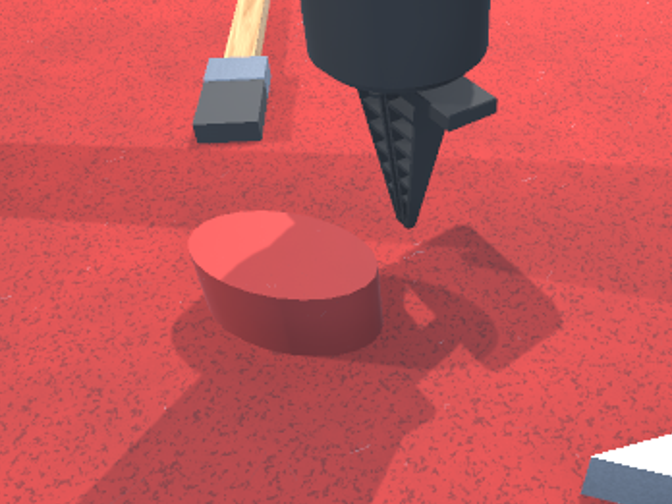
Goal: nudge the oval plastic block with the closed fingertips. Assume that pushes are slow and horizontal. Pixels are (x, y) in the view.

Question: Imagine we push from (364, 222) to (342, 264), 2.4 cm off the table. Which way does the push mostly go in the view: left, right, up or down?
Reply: down

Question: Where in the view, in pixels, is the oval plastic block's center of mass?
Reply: (288, 282)

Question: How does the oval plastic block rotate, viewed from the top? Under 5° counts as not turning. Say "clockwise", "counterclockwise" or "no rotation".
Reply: clockwise
